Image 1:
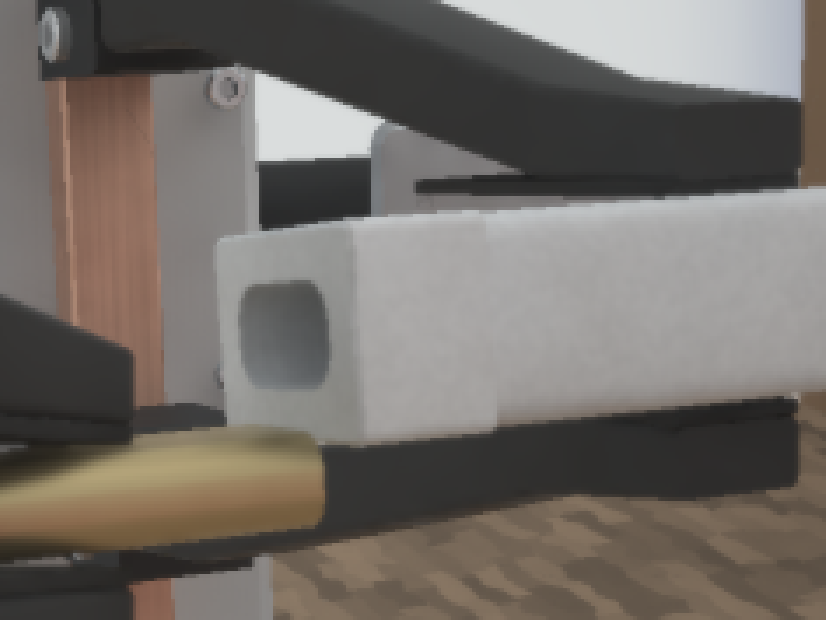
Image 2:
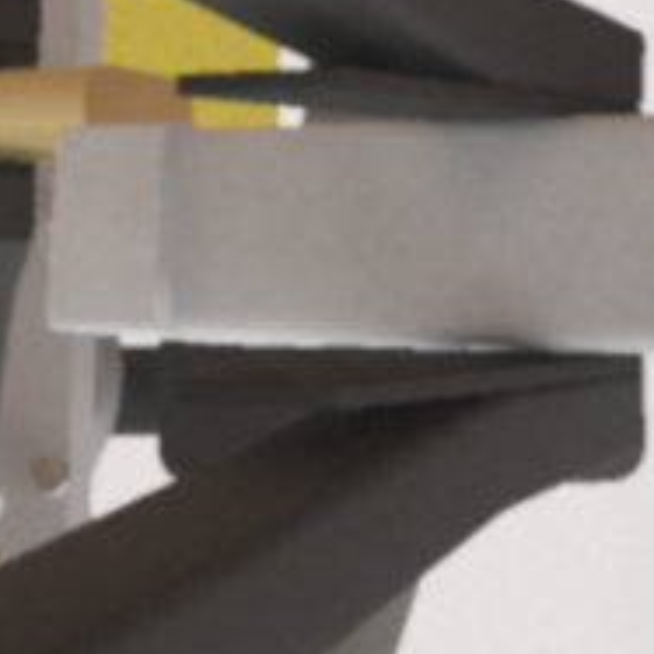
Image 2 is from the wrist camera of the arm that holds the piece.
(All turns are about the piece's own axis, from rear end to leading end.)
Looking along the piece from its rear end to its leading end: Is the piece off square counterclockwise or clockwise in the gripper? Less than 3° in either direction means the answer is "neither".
Clockwise
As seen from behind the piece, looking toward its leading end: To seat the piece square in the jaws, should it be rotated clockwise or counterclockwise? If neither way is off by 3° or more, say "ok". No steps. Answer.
Counterclockwise
